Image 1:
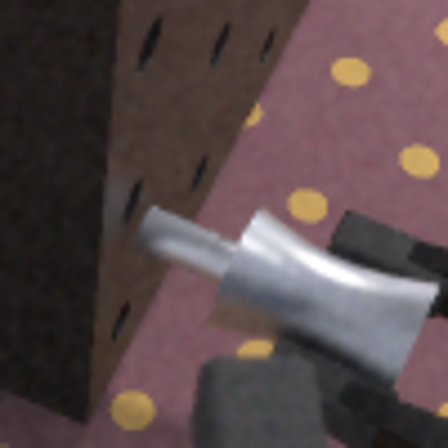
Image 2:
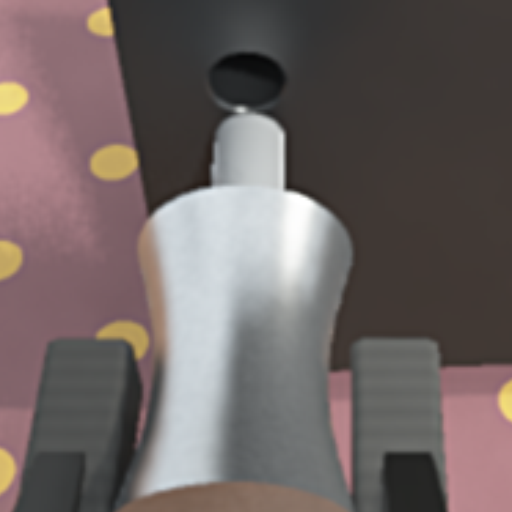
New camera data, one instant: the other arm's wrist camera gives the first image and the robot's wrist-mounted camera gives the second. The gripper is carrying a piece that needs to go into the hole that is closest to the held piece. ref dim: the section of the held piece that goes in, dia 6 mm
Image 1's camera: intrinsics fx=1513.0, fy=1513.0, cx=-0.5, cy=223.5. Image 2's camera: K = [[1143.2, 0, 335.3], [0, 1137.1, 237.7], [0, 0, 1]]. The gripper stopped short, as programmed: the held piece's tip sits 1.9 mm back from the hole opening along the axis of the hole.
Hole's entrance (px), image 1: (133, 200)
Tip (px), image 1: (144, 226)
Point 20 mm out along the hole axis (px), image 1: (276, 256)
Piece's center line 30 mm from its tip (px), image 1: (353, 319)
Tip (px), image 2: (249, 136)
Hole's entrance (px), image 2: (246, 82)
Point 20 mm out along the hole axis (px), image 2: (245, 260)
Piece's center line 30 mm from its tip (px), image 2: (238, 436)
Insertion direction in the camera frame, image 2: [-0.05, -0.76, 0.65]
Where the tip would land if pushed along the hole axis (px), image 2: (250, 121)
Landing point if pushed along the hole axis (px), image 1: (131, 221)
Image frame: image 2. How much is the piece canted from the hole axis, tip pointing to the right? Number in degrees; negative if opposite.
1
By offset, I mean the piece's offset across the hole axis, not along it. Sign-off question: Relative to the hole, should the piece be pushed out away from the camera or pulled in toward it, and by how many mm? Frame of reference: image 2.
In toward the camera, 4.6 mm
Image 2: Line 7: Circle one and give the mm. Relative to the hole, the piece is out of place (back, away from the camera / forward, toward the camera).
Back, away from the camera, 4.6 mm
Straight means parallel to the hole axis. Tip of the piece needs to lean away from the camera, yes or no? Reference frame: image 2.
Yes
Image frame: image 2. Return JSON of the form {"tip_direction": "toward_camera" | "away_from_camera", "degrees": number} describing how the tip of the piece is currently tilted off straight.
{"tip_direction": "toward_camera", "degrees": 2}
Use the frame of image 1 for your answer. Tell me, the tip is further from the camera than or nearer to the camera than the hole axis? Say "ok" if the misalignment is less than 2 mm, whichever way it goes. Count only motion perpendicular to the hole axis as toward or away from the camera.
Further
